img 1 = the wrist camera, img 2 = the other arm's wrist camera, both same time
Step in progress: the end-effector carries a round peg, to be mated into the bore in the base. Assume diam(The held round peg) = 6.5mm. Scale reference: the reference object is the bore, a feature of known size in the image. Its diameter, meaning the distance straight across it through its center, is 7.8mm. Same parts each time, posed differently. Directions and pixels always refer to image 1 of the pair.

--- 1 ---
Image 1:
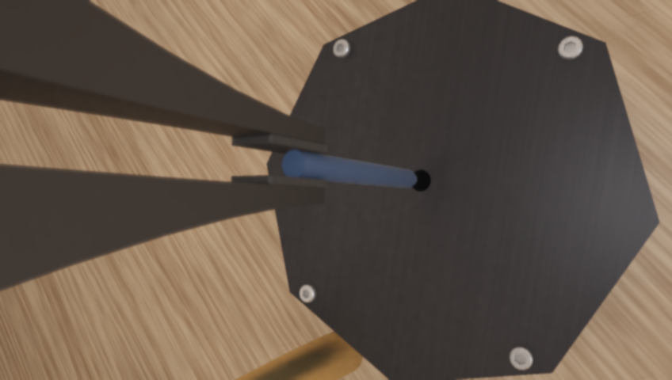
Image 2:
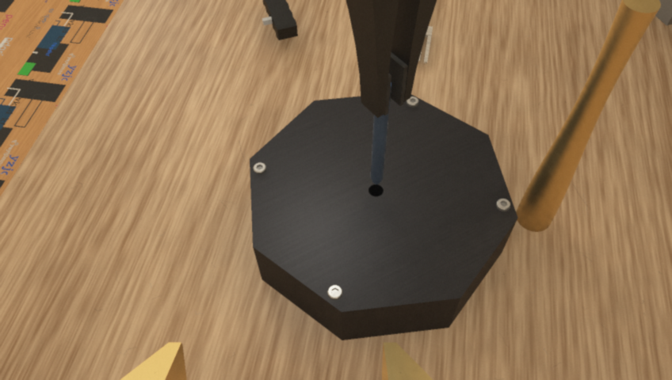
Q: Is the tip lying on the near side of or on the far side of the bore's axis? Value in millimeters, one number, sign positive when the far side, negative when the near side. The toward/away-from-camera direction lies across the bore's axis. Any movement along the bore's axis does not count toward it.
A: 0.0
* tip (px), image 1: x=411, y=179
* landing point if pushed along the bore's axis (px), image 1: x=420, y=180
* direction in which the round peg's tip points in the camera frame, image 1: [0.52, 0.03, 0.85]

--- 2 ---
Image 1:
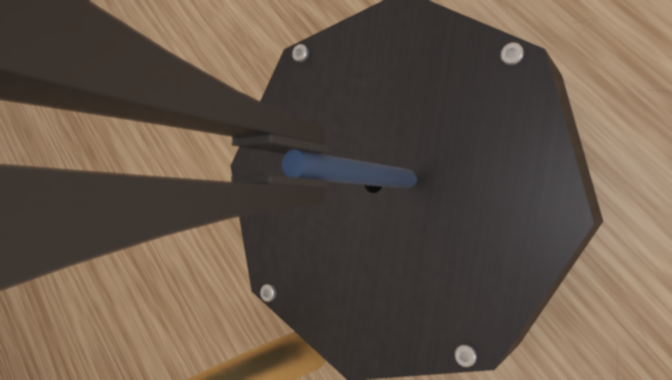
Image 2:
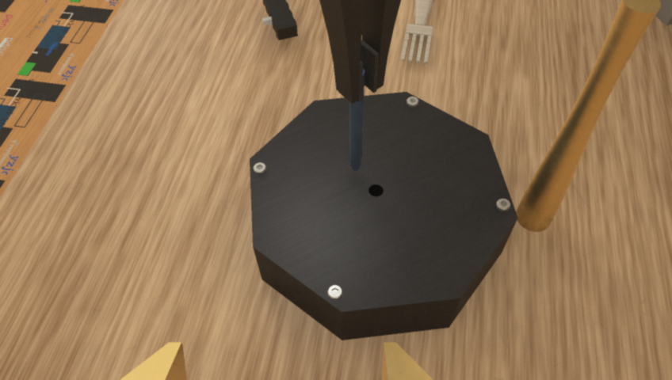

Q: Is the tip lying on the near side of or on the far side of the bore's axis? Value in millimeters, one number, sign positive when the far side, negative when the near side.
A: -15.9
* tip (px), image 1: x=411, y=179
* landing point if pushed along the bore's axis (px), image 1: x=415, y=179
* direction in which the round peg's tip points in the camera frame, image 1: [0.52, 0.03, 0.85]

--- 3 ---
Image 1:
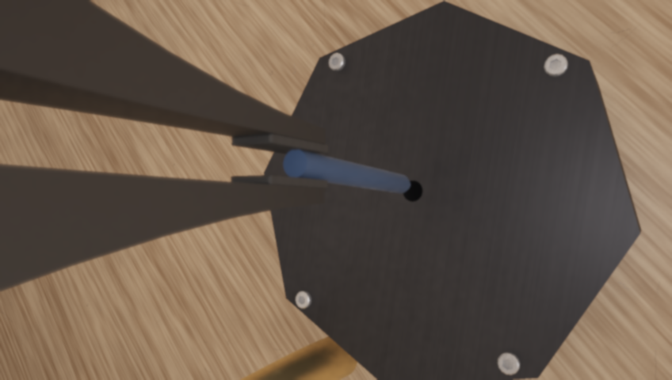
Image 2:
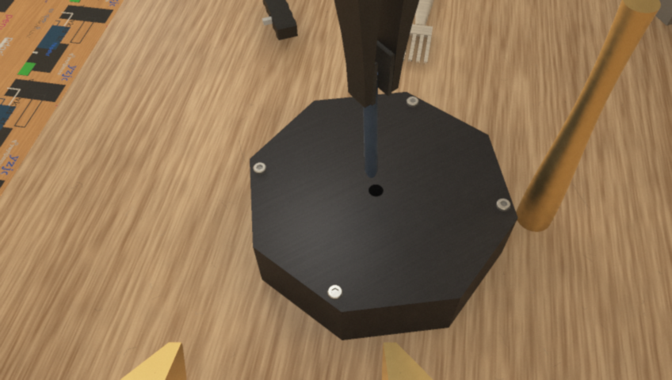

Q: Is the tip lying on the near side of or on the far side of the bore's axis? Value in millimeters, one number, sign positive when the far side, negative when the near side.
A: -2.1
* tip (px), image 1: x=404, y=184
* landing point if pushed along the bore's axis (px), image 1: x=418, y=186
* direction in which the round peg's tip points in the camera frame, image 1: [0.48, 0.06, 0.87]

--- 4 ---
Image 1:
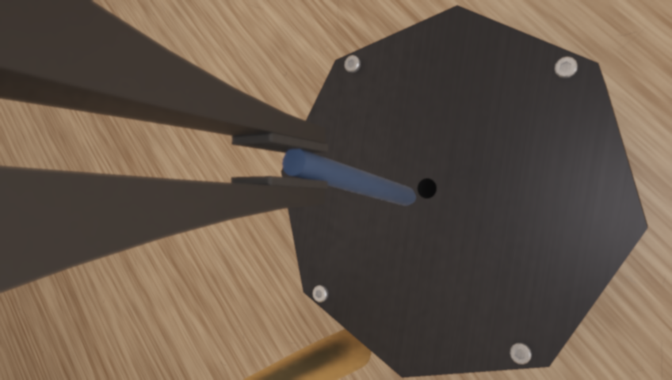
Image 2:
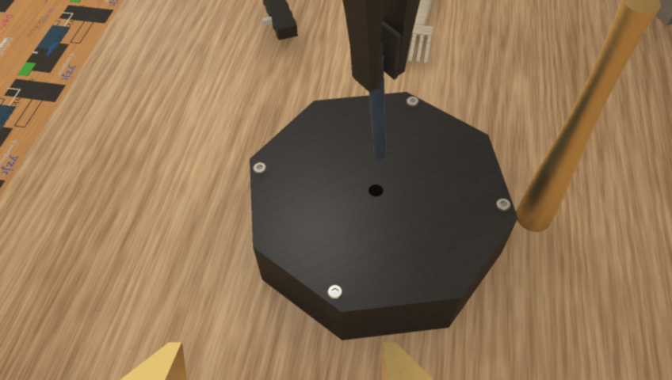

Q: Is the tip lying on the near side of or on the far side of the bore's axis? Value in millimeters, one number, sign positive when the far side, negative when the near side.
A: -3.1
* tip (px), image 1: x=410, y=197
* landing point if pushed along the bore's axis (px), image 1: x=434, y=198
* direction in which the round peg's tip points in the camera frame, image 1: [0.52, 0.13, 0.85]

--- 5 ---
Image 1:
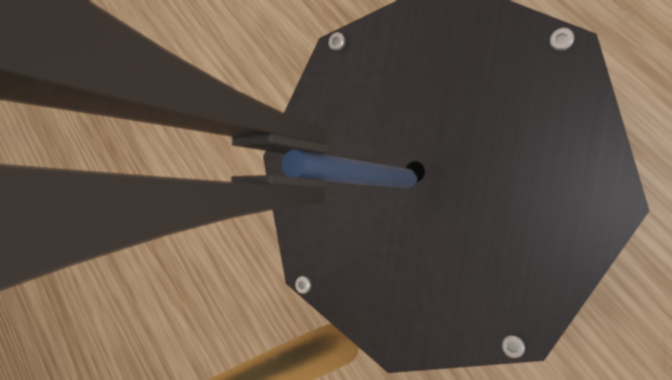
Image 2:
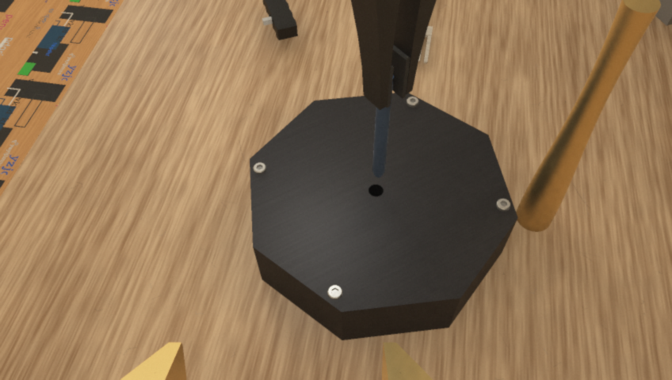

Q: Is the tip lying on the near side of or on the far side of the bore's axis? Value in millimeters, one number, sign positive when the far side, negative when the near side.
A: -2.9
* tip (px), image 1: x=411, y=179
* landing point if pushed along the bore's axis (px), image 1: x=420, y=180
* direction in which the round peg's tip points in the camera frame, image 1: [0.52, 0.03, 0.85]
